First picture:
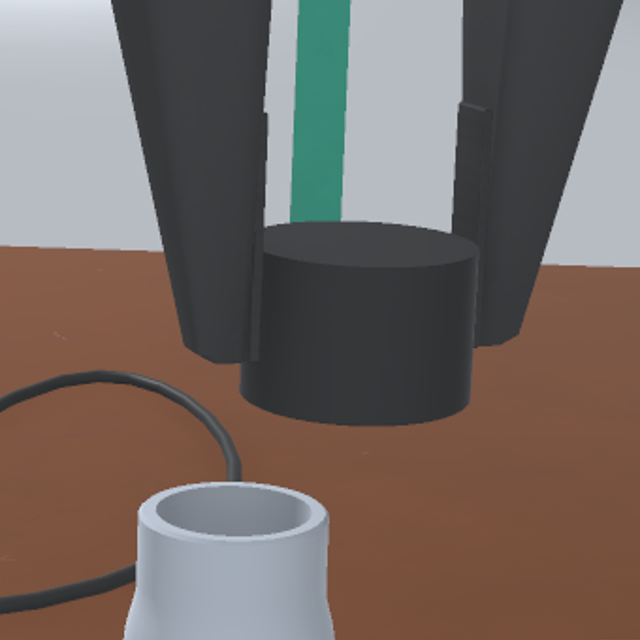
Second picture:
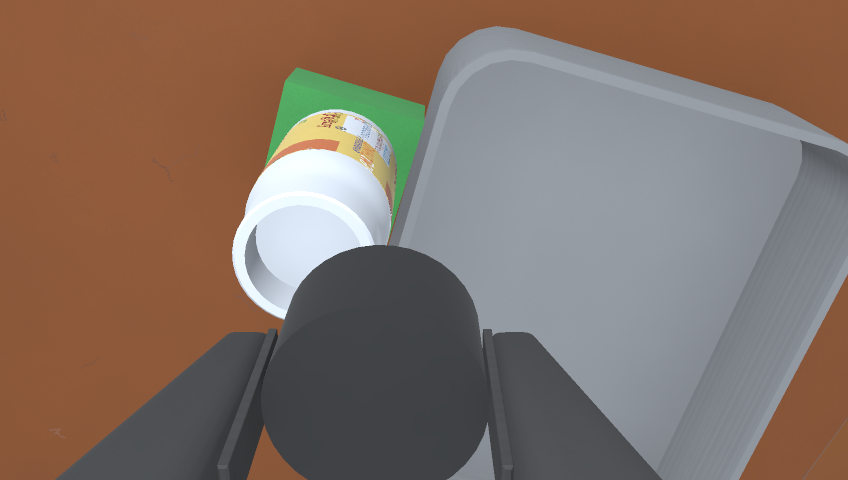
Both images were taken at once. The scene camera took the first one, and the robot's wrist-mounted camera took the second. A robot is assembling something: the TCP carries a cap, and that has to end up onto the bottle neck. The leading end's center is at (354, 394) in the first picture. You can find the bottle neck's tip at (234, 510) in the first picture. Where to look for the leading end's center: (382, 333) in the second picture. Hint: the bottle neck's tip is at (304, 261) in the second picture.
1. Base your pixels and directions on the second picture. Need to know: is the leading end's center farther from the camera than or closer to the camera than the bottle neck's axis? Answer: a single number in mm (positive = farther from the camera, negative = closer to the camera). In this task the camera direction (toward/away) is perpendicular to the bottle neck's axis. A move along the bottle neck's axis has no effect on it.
2.1
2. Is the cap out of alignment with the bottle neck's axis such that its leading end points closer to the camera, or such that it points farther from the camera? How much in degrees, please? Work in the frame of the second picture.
0°
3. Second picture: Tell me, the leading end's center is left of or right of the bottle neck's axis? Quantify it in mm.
18.1 mm right
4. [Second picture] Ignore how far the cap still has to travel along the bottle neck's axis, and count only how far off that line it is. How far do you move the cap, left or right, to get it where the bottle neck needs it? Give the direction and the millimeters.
18.1 mm left
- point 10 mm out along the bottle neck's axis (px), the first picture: (236, 449)
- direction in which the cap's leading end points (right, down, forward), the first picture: [-0.05, 0.98, 0.19]
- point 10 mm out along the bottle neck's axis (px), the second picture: (296, 281)
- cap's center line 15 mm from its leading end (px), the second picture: (378, 376)
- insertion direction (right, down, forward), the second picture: [0.00, -0.37, 0.93]
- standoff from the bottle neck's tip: 19.3 mm
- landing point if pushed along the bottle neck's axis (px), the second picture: (387, 288)
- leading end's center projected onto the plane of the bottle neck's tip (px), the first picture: (349, 511)
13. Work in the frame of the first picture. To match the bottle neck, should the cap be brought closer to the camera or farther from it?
Closer
